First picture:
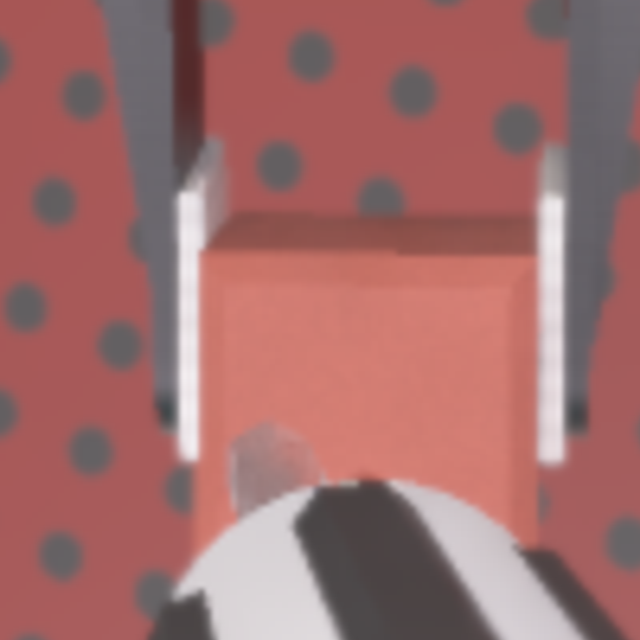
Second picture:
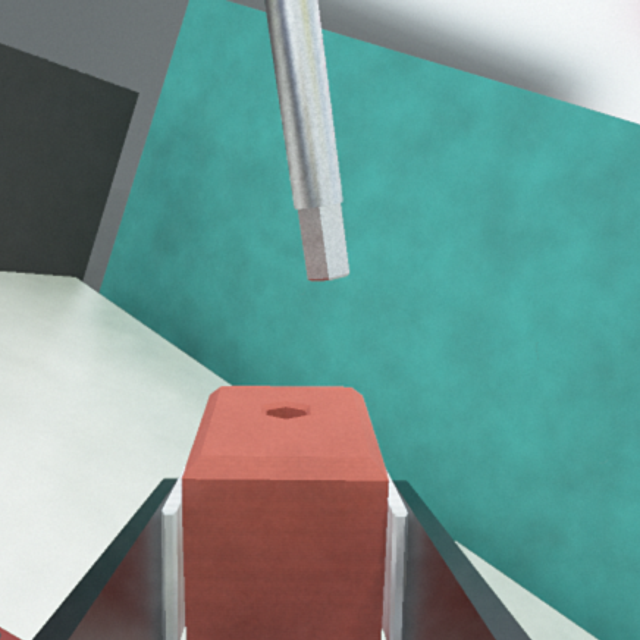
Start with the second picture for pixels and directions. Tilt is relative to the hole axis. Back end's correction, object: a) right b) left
a
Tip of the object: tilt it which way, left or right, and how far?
9° to the left
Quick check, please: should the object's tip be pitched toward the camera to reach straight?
Yes
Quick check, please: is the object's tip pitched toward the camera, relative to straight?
No
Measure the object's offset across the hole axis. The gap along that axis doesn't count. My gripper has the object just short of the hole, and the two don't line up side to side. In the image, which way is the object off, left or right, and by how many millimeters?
Right, 6.0 mm
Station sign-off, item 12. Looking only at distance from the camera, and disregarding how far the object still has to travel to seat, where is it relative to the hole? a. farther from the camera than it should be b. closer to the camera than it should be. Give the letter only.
b
